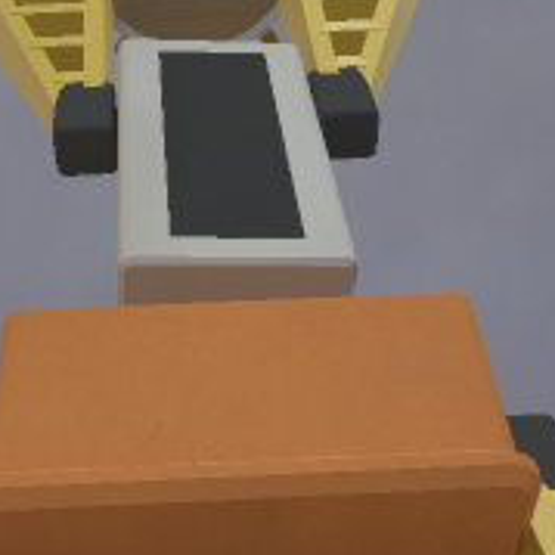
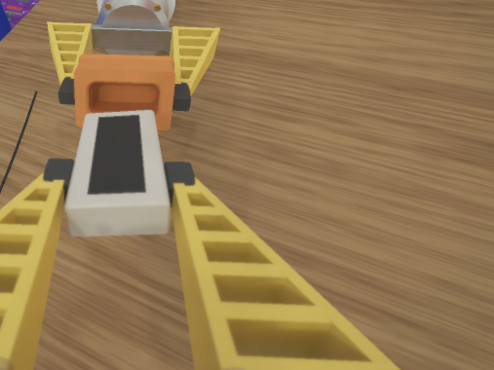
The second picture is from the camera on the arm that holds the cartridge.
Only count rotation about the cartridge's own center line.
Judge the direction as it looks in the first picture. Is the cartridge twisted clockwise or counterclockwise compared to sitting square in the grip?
Clockwise

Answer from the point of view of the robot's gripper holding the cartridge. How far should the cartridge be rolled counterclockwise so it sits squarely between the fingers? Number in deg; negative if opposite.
-5

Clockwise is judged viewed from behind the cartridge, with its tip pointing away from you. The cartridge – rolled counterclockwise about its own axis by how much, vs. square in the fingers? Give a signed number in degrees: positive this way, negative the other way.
5

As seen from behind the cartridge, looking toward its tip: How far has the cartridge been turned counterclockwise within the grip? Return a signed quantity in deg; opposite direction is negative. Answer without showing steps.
5
